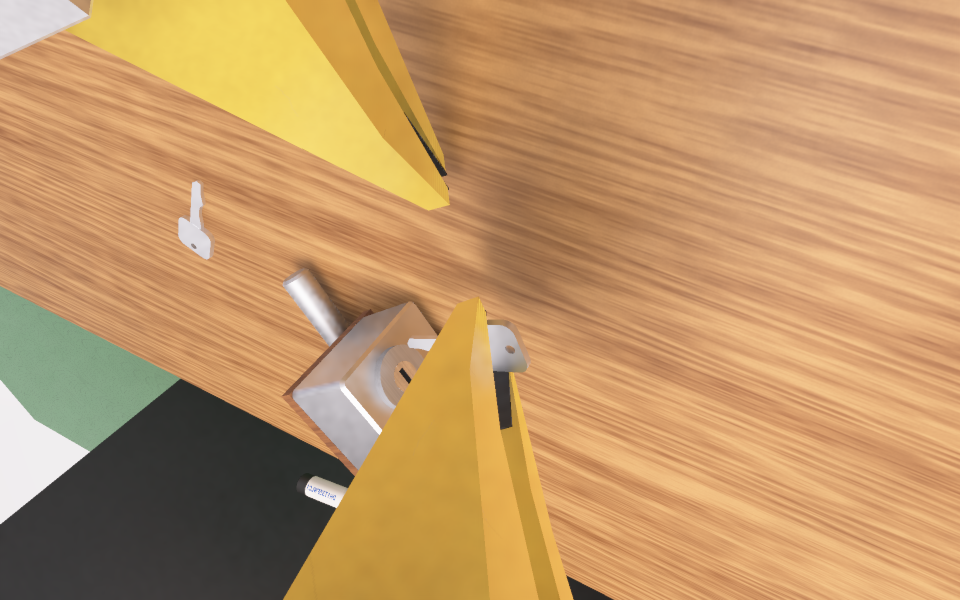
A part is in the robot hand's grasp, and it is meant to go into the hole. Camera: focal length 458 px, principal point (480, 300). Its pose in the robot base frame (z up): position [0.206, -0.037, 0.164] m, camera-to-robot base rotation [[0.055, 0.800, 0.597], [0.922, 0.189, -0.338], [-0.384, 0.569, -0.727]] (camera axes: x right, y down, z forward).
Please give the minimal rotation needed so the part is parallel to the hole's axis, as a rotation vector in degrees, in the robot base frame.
[-5, -3, 10]
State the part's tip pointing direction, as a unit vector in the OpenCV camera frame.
[-0.81, 0.04, 0.59]
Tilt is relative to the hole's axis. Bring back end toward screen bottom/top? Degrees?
Toward screen top, 12°
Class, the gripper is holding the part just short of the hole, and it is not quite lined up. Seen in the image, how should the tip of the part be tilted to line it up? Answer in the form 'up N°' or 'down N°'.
down 12°
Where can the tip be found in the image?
(409, 344)
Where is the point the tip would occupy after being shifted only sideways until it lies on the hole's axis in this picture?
(421, 373)
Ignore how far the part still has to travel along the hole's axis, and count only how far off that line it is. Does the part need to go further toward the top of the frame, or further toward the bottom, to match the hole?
Further toward the bottom
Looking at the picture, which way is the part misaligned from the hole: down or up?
Up
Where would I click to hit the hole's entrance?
(405, 376)
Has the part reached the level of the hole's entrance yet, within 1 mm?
No
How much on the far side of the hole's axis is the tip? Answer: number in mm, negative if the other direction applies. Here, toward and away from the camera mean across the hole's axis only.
-3.1
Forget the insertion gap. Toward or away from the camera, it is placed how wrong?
Too much toward the camera
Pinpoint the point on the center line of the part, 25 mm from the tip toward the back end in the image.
(454, 345)
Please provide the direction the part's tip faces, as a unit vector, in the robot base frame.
[0.34, -0.94, -0.10]
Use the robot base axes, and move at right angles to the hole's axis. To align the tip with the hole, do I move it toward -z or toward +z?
+z
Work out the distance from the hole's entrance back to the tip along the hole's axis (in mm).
10.0
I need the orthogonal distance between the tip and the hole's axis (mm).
13.7
